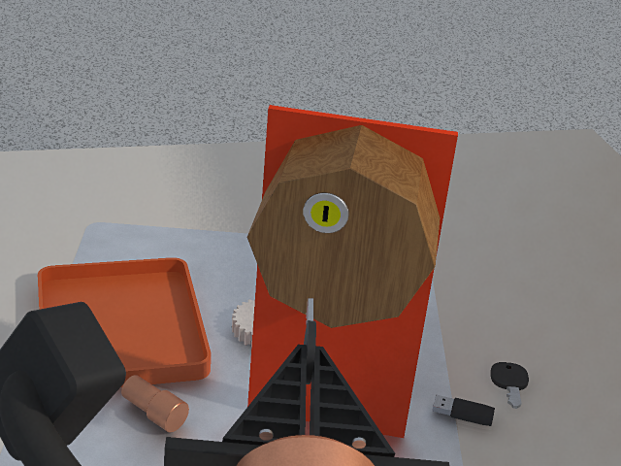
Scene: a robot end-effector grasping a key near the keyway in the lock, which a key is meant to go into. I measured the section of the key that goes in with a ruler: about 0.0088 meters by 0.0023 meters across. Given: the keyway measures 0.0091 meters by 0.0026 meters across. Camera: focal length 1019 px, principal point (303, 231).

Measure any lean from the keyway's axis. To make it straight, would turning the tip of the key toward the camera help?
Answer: No
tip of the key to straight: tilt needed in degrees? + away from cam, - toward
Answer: +7°
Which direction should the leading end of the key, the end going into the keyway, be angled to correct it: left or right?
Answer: right
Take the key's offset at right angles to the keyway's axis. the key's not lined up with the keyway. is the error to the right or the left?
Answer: to the right
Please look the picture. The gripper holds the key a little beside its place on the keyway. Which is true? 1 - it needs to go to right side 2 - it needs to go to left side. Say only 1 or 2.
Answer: 2
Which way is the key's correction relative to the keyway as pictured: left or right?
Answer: Left
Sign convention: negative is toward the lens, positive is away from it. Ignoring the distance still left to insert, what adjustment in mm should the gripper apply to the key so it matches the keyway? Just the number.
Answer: -13
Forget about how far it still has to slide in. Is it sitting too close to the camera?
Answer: No
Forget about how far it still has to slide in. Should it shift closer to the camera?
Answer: Yes
